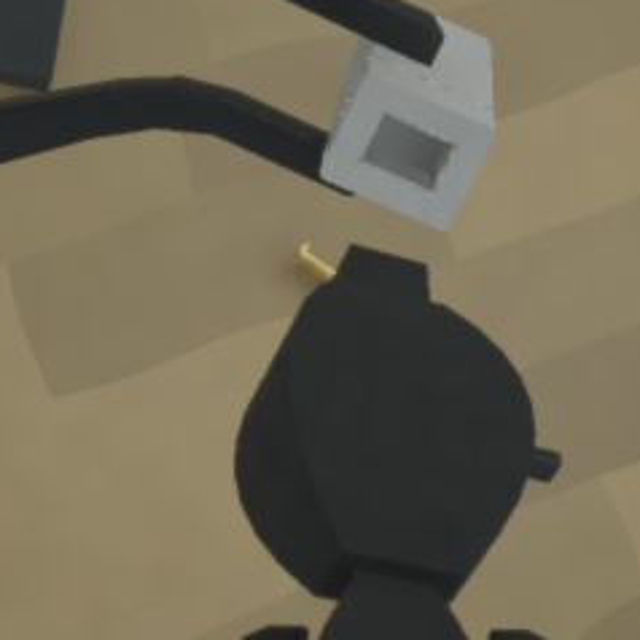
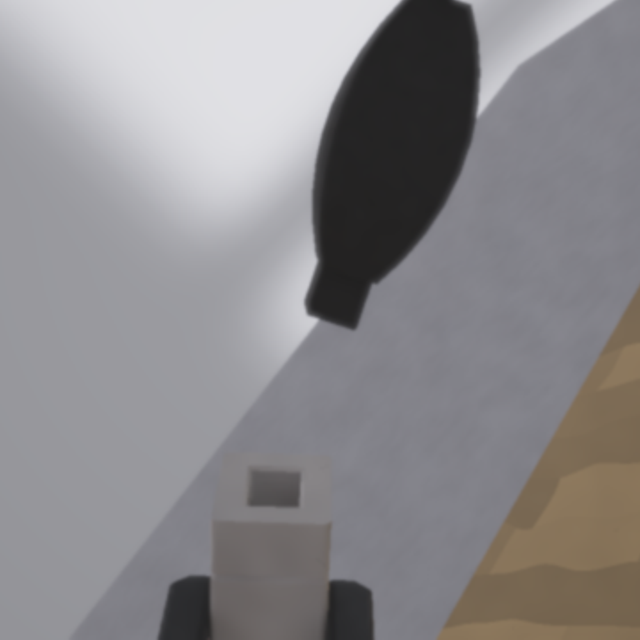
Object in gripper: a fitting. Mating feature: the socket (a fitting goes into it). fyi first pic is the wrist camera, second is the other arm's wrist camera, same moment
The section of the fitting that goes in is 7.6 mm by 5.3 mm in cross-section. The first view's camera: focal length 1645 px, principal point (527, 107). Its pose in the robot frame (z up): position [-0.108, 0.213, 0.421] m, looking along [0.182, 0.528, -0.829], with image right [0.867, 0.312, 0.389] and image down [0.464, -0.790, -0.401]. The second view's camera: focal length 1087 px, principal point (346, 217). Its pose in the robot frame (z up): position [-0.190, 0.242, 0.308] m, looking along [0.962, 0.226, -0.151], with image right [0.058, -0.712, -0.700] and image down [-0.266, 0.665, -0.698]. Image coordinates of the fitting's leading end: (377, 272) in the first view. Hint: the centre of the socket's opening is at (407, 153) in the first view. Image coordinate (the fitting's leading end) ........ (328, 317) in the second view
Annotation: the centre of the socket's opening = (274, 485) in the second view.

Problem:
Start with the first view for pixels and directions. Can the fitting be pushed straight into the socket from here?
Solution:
Not yet. Swing the fitting's back end 6° left and 20° closer to the camera, pivoting on its tip. Shift the fitting 1.6 mm right and 4.8 mm closer to the camera. Then slide it straight in.
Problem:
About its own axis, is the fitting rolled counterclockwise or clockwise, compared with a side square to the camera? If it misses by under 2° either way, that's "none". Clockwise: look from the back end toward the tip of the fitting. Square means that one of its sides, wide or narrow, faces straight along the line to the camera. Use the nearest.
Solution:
Clockwise
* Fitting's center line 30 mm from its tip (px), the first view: (389, 542)
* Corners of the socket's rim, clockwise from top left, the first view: (383, 114), (454, 146), (431, 192), (361, 161)
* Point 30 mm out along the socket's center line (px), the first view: (396, 271)
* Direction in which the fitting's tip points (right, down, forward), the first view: [-0.10, -0.61, 0.78]
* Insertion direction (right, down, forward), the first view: [-0.04, -0.30, 0.95]
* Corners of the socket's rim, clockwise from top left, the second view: (251, 467), (301, 468), (299, 505), (246, 504)
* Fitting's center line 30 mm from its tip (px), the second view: (422, 39)
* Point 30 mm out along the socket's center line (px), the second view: (282, 217)
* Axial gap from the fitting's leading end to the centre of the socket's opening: 19.6 mm
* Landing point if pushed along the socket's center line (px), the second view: (321, 487)
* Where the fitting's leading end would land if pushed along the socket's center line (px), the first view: (387, 196)
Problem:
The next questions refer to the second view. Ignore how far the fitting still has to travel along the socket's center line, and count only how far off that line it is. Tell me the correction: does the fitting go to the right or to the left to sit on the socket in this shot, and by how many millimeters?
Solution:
To the left, 5.0 millimeters
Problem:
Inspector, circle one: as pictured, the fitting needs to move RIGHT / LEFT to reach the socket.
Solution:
Left
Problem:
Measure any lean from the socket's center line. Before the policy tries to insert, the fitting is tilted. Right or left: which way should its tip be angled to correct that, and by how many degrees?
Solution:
Right, 17 degrees
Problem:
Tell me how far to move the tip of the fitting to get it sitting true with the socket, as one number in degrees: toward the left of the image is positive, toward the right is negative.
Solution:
-17°
